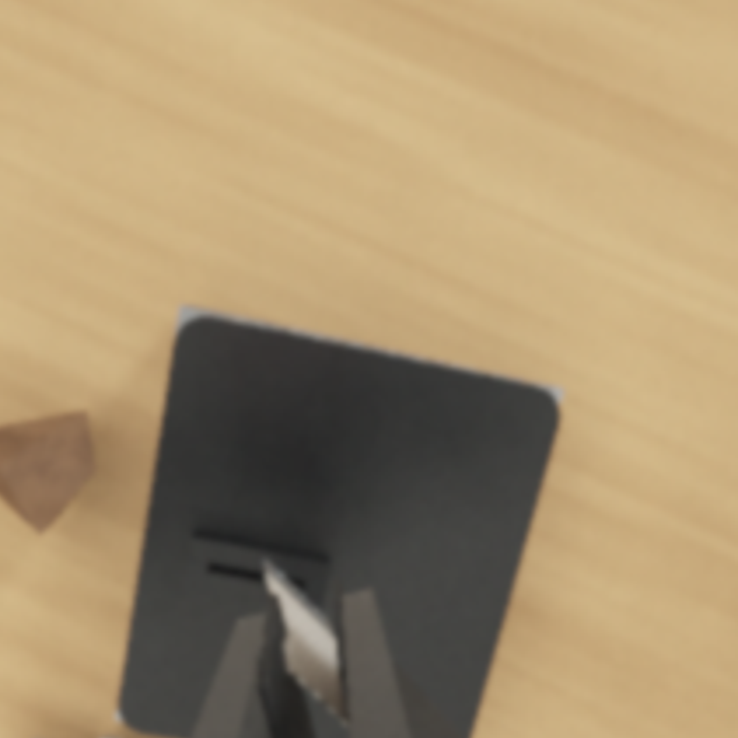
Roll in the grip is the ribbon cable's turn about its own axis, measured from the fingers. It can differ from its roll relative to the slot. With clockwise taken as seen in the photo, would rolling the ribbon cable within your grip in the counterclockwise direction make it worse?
Yes
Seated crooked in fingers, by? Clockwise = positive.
-30°
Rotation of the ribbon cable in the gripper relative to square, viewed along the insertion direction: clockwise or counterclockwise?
Counterclockwise
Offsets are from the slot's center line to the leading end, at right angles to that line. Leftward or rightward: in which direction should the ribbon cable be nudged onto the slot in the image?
Leftward
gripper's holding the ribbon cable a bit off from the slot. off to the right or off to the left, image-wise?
to the right
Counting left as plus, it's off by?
-6.6 mm
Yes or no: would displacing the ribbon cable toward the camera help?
Yes
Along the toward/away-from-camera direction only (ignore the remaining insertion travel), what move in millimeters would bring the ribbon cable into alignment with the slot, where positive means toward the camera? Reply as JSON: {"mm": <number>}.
{"mm": 1.5}
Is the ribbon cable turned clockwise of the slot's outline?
Yes.
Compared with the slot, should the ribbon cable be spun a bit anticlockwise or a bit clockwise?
anticlockwise
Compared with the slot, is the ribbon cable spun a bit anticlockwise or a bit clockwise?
clockwise
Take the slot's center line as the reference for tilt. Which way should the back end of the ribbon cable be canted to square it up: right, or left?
It should be canted left.
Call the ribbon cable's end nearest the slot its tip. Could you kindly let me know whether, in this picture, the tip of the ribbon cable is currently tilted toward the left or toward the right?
The tip is tilted toward the left.
